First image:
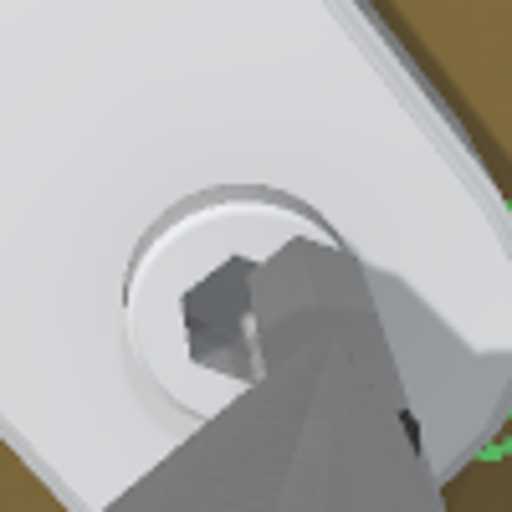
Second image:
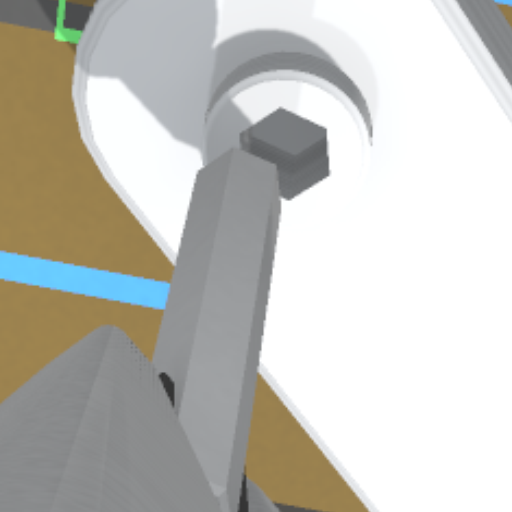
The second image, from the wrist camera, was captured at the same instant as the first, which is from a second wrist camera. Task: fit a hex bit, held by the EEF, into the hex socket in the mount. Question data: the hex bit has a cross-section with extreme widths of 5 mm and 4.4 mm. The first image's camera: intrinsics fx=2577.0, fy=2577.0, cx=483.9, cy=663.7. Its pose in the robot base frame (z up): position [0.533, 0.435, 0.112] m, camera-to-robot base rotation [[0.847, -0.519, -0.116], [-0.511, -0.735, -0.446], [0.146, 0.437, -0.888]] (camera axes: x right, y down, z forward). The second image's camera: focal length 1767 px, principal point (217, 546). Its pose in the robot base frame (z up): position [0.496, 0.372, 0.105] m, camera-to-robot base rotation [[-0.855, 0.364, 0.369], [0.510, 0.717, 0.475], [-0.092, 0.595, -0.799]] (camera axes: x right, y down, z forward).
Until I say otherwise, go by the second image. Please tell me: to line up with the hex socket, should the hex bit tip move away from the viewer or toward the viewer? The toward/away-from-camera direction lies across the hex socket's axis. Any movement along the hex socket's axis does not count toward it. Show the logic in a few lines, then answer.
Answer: The second image: tip at (240, 187), hex socket at (284, 154)
The first image: tip at (307, 294), hex socket at (245, 320)
Let g be the gap along the axis, d the offset away from the second image's camera, and s the offset to the right in the second image
s ≈ -2.1 mm
In the second image it looks 2.1 mm out along the axis: 0.41 g + 0.91 d + 0.02 s = 2.1
In the first image it looks -0.6 mm out along the axis: 0.32 g - 0.91 d - 0.27 s = -0.6
Solving: g = 1.3 mm, d = 1.8 mm
So: toward
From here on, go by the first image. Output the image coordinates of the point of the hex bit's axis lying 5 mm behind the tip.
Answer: (318, 335)
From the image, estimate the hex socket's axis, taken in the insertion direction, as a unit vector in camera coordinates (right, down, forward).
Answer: [-0.15, -0.44, 0.89]
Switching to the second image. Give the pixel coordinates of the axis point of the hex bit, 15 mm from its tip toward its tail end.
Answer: (214, 322)
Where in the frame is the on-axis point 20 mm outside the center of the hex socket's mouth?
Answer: (257, 336)
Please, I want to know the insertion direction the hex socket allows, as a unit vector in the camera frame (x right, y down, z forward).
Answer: [0.09, -0.59, 0.80]
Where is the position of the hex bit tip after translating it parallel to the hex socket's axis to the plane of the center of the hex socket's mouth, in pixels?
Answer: (241, 176)
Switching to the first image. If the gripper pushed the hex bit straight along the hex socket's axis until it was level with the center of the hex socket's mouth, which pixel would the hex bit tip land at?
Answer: (304, 283)
